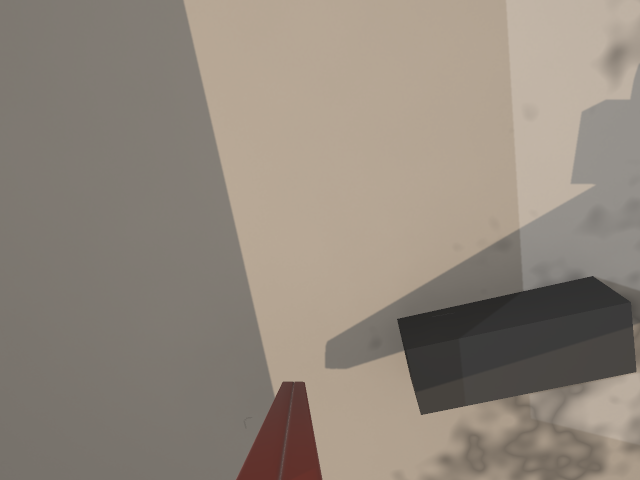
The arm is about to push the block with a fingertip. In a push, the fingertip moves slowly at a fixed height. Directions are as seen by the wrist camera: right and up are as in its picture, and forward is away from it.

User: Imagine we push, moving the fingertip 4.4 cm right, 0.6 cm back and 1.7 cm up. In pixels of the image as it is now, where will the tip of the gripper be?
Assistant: (448, 340)

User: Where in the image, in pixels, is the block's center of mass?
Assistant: (509, 343)

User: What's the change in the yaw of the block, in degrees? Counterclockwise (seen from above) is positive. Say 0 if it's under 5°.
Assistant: -12
